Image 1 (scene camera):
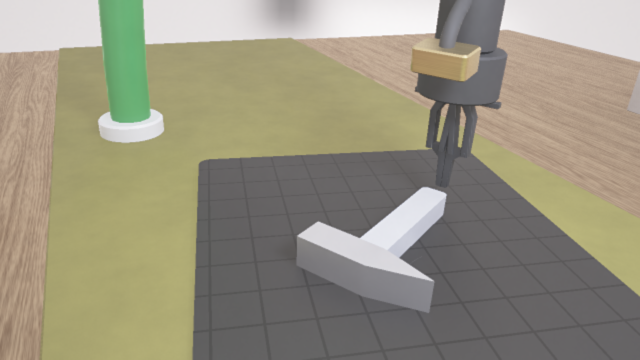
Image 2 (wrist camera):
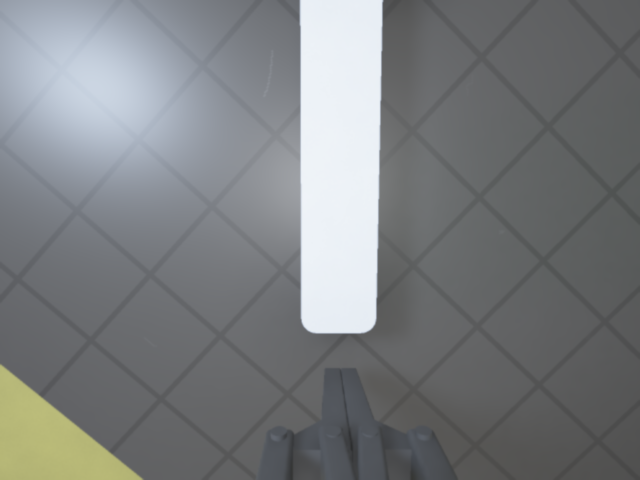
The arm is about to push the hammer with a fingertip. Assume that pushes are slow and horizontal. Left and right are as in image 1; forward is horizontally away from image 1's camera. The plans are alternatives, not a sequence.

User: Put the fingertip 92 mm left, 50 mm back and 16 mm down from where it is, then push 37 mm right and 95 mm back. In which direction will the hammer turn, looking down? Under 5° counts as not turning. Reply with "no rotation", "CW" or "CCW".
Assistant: CW

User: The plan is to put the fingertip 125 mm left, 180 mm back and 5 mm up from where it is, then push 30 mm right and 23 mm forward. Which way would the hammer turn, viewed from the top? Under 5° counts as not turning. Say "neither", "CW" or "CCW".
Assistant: CCW

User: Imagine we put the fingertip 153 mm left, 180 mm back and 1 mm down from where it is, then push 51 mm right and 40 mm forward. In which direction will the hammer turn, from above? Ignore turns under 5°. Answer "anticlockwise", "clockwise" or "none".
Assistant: none

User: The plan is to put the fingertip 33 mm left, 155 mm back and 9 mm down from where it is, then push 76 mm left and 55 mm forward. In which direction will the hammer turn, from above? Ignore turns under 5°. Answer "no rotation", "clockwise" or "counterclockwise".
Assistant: counterclockwise

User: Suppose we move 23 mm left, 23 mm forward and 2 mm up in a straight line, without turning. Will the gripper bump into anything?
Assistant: No.

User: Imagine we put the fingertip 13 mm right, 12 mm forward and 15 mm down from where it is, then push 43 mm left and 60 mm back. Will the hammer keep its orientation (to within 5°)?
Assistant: Yes

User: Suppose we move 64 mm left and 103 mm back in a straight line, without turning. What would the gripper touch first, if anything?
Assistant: The hammer

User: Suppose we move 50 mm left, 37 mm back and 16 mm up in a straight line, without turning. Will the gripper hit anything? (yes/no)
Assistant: no

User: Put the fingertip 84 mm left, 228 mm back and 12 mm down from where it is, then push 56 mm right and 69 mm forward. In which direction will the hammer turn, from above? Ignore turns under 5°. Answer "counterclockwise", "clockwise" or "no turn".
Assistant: counterclockwise

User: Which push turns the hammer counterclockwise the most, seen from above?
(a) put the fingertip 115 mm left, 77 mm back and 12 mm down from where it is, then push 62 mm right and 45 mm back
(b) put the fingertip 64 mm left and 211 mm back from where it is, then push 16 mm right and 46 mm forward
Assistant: (b)

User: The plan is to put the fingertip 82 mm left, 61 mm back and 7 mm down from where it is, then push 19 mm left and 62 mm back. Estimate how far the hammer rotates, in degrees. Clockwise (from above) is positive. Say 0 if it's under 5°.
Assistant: 12
